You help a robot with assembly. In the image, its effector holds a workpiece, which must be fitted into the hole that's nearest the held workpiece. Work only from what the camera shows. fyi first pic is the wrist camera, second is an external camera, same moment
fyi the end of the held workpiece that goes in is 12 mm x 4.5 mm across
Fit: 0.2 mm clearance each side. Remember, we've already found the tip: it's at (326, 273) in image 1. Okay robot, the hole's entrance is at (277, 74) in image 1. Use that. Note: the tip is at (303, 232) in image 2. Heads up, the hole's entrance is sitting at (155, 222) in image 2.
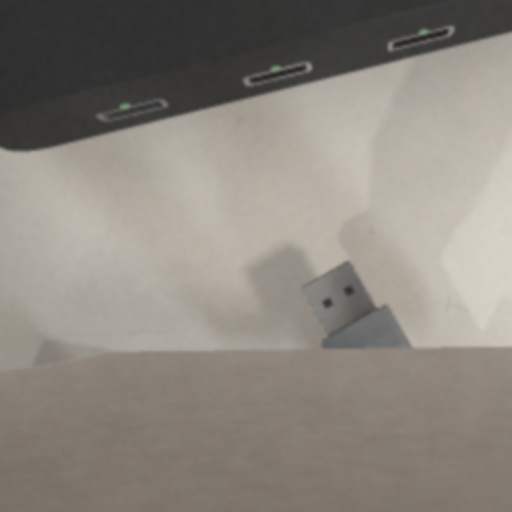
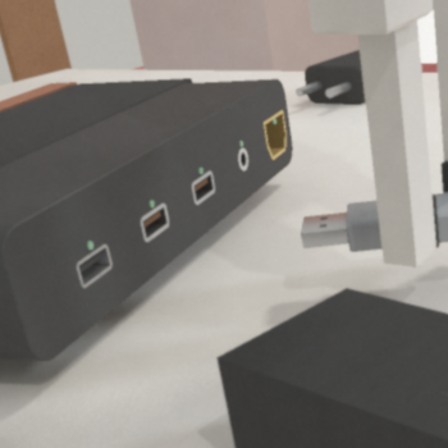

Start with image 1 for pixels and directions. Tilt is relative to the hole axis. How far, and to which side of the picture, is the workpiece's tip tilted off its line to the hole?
15° to the left
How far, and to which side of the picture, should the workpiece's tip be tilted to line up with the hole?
15° to the right
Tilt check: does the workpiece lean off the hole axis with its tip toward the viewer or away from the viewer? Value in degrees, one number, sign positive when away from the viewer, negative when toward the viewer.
2
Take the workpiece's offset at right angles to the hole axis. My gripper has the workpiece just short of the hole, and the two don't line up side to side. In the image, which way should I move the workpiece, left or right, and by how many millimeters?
Right, 0.9 mm
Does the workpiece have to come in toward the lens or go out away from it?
in
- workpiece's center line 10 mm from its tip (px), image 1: (349, 313)
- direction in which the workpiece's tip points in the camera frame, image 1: [-0.50, -0.87, 0.01]
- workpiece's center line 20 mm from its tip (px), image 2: (378, 224)
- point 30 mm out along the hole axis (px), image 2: (255, 221)
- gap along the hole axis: 43.5 mm
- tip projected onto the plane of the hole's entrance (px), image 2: (155, 232)
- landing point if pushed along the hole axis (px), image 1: (274, 78)
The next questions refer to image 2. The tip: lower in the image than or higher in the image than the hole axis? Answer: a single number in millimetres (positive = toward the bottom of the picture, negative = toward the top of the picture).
2.8
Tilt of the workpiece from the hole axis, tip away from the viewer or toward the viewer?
toward
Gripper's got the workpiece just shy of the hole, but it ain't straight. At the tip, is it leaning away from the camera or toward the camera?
Toward
